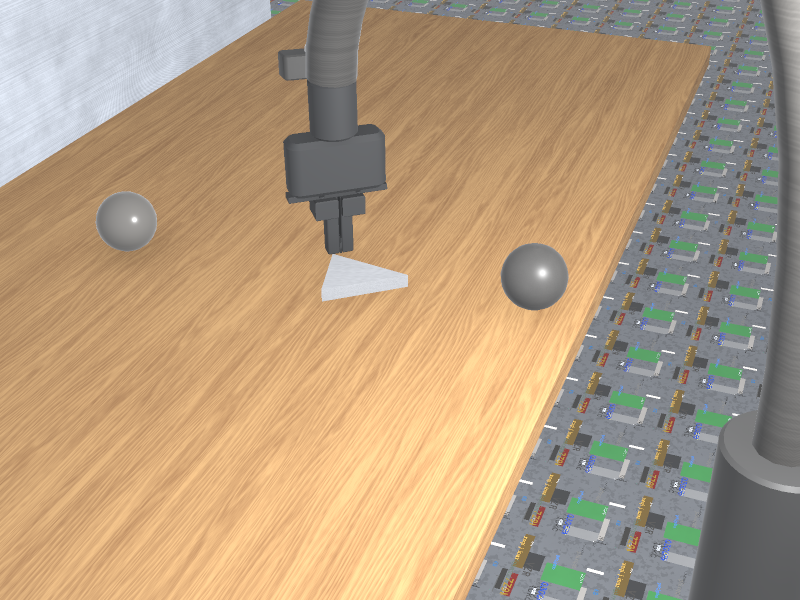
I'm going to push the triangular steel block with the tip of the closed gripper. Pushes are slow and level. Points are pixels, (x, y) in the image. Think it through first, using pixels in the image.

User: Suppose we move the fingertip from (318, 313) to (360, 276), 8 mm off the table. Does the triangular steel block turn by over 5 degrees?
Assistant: Center of mass: (354, 278)
Looking along the push, its line passes 5 mm right of the center of mass.
The fingertip meets that side 47° from head-on, so it slides along it, and the force ends up near the center of mass.
Answer: No
